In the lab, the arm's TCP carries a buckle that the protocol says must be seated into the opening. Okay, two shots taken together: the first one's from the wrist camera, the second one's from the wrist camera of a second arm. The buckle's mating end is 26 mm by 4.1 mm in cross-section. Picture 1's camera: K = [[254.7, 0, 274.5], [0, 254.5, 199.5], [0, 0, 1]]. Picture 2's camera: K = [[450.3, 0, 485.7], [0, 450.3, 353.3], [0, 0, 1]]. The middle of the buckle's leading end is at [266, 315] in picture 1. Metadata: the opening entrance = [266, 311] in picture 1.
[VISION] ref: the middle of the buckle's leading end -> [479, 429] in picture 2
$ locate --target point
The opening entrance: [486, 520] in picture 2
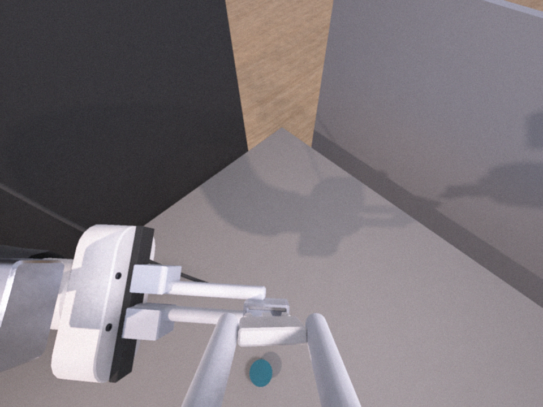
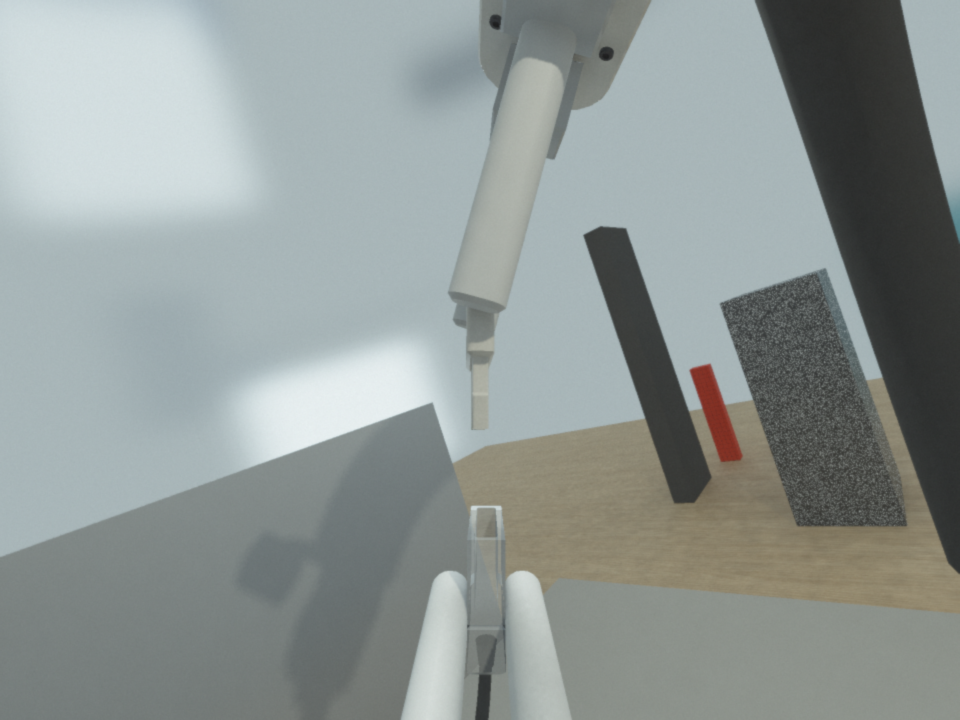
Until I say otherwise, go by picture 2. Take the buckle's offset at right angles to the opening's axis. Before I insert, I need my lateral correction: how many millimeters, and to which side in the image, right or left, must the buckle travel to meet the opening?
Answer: 2 mm, right
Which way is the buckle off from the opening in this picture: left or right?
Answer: left
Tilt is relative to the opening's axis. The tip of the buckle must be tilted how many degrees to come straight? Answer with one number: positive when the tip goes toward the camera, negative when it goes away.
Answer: -6°
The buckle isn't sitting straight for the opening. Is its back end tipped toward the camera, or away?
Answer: Away
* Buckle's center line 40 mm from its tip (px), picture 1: [273, 336]
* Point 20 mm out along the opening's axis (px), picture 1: [265, 318]
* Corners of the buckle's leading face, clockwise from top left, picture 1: [245, 312], [286, 311], [286, 319], [245, 320]
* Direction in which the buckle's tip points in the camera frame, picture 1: [-0.11, 0.23, 0.97]
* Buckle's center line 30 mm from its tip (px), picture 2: [478, 322]
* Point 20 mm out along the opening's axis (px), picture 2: [486, 444]
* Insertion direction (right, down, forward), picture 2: [0.00, 1.00, -0.08]
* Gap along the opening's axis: 2.4 cm
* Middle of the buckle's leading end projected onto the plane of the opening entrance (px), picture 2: [478, 520]
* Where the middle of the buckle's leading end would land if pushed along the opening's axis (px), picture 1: [267, 308]
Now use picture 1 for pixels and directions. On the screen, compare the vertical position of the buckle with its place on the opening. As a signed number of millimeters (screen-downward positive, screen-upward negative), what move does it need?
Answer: +2 mm
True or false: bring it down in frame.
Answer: True
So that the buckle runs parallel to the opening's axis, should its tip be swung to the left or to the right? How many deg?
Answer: Right, 6°
